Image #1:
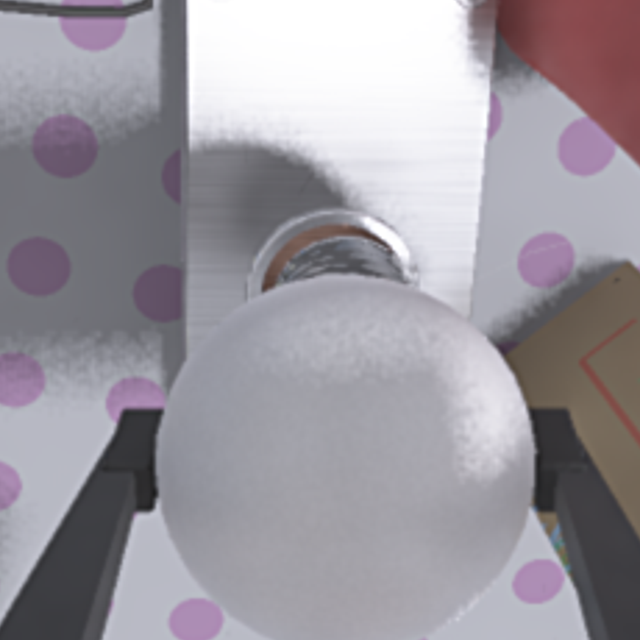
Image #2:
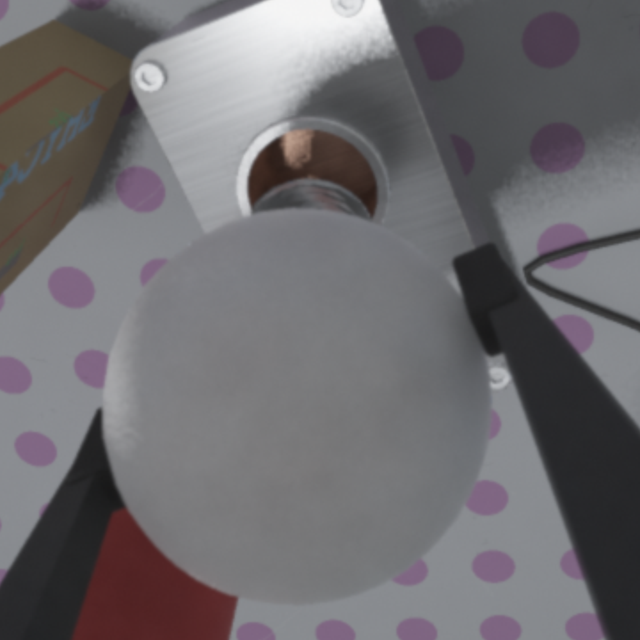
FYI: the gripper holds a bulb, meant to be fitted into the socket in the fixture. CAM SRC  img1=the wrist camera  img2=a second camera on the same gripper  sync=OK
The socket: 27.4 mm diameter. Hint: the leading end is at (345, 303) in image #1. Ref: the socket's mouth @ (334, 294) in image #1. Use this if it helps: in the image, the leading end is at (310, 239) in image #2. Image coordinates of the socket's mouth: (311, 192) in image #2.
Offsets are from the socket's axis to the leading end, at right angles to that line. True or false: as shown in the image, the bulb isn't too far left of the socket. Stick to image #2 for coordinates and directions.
True
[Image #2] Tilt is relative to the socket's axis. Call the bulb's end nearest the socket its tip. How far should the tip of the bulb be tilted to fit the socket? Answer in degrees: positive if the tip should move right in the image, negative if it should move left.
+6°
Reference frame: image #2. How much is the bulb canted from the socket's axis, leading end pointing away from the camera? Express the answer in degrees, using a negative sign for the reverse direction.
6
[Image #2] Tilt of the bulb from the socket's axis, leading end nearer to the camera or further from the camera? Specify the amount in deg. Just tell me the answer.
6 deg further
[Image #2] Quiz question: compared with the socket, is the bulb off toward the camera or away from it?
Away from it
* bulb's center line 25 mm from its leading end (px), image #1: (345, 364)
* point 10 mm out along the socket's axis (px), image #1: (342, 315)
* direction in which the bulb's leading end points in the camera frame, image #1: [0.00, -0.41, 0.91]
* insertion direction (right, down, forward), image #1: [-0.14, -0.40, 0.91]
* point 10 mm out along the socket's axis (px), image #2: (304, 212)
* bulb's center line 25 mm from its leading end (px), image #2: (306, 295)
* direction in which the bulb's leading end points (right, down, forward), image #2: [-0.04, -0.34, 0.94]
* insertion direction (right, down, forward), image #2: [0.09, -0.40, 0.91]
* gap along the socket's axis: 15 mm
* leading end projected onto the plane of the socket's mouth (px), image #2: (320, 208)
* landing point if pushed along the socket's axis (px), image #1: (333, 274)
